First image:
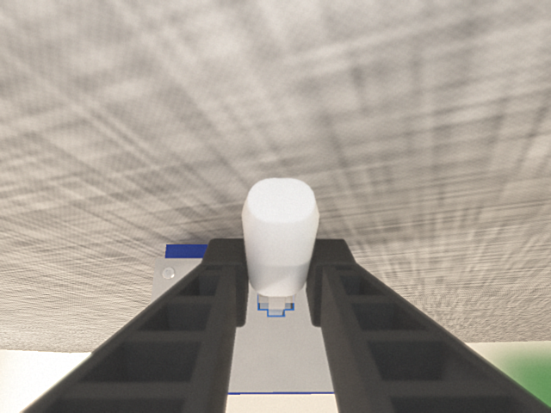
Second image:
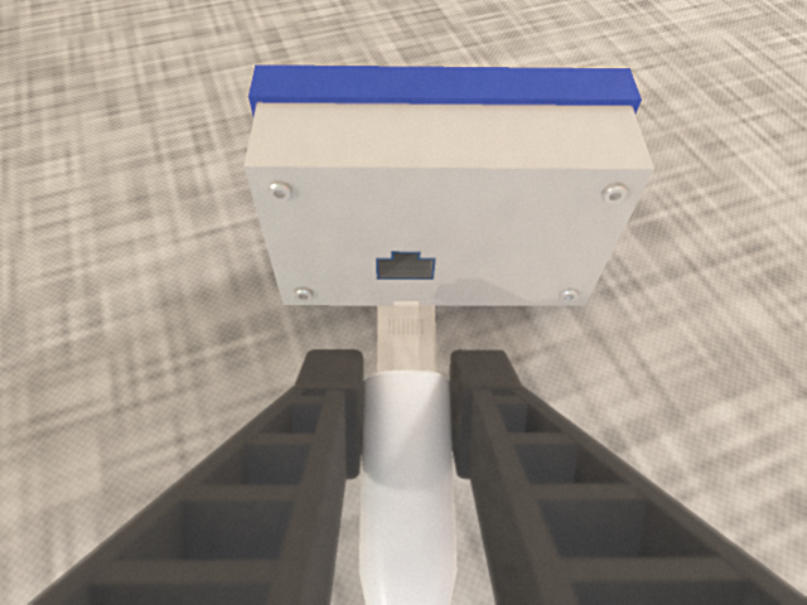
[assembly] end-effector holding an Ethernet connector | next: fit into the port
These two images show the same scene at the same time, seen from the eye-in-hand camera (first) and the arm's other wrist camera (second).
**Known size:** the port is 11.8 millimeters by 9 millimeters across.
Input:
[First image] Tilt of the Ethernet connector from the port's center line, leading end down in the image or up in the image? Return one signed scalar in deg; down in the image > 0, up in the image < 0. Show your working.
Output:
Leading end at [276, 293]
50 mm back along its center line: [280, 212]
If it were straight, that would be at [281, 247]
The difference has a component of 36.3 px up in the image
At about 4.41 px/mm, that's 36.3 / 4.41 = 8.2 mm
Its rear end leans asin(8.2 / 50) = 9° that way, so its leading end points down in the image
=> +9
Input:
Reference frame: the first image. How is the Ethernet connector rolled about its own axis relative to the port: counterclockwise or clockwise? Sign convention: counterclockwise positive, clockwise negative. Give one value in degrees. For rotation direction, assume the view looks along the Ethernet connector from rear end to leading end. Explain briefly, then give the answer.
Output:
Across its leading end, its midline runs from [258, 293] to [294, 293]
Matched to the port, that would run from [258, 293] to [294, 293]
So it's rolled about 0°
=> 0
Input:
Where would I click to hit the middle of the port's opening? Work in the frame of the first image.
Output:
[275, 298]
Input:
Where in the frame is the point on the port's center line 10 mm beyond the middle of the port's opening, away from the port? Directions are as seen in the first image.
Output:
[276, 293]
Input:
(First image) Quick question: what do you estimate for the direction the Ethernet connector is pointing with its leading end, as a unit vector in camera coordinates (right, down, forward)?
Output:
[-0.02, 0.54, 0.84]
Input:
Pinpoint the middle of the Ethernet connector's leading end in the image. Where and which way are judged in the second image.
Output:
[406, 310]
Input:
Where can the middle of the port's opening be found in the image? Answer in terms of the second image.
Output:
[405, 268]
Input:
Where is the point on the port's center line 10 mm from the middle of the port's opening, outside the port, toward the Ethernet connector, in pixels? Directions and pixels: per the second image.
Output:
[405, 306]
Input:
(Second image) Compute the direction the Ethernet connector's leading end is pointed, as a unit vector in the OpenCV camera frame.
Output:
[-0.01, -0.91, 0.41]
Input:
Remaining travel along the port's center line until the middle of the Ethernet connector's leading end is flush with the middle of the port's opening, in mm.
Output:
11.0 mm
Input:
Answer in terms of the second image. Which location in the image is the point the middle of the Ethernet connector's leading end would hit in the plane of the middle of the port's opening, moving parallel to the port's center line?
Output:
[405, 268]
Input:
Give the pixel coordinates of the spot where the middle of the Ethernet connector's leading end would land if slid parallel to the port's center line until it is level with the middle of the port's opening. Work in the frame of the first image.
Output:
[275, 299]
